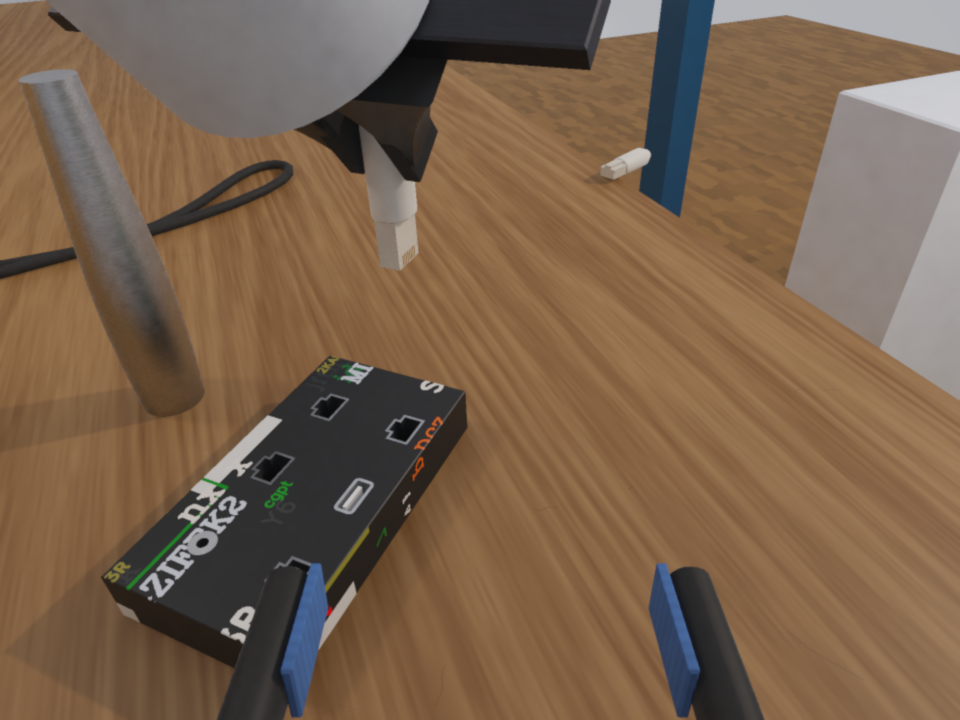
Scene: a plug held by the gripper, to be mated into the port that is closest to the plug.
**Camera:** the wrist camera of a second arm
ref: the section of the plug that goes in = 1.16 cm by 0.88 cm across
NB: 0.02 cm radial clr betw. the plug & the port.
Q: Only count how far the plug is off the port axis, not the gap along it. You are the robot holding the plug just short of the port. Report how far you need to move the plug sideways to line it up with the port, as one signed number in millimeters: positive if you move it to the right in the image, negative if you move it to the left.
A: -5 mm

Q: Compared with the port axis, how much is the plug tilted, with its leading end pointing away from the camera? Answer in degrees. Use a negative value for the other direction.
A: 0

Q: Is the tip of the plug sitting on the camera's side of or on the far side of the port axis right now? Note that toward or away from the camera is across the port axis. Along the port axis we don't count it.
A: Camera's side

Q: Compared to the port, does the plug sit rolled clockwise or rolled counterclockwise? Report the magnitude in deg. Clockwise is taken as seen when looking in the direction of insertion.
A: Counterclockwise, 1 degree

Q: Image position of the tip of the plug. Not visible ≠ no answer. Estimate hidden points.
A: (399, 260)

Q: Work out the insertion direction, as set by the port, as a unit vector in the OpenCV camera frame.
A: [0.03, 0.80, 0.60]

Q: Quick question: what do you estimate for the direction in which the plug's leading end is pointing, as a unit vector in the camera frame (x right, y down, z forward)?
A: [0.03, 0.80, 0.60]

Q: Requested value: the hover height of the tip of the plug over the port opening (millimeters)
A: 72 mm

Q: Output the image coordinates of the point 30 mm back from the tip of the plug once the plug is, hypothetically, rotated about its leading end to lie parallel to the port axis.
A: (388, 162)

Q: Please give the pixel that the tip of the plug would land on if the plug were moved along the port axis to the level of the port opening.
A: (419, 436)

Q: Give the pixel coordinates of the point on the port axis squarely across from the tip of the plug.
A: (383, 255)
